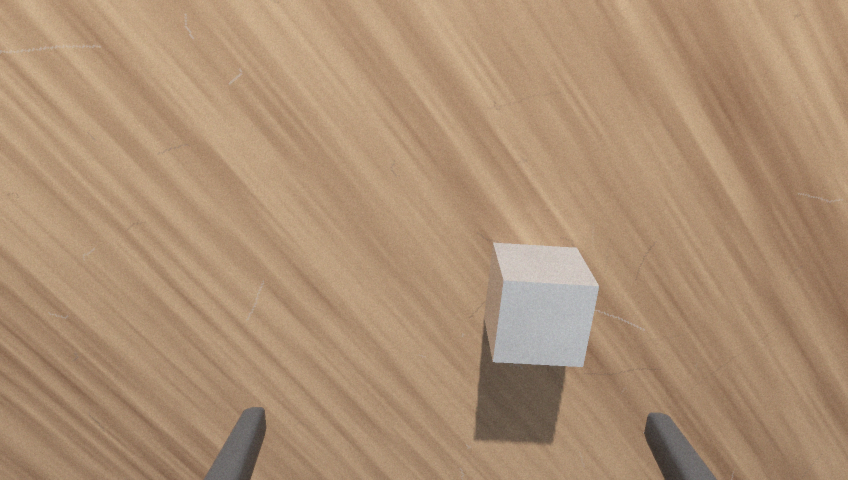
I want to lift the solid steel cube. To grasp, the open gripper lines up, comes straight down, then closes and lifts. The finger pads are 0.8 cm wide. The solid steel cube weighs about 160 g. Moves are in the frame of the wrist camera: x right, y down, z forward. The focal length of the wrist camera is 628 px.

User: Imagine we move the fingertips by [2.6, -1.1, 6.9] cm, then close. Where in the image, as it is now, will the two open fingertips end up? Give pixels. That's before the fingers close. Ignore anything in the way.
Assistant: [398, 324] and [649, 328]

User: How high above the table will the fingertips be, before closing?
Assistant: 0.8 cm

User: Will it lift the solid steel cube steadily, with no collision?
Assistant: Yes.

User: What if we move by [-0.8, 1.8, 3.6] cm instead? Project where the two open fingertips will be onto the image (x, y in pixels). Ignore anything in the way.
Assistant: [269, 446] and [570, 450]

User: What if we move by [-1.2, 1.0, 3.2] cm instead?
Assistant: [250, 424] and [559, 428]

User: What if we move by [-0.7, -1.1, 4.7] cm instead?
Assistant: [282, 335] and [565, 340]
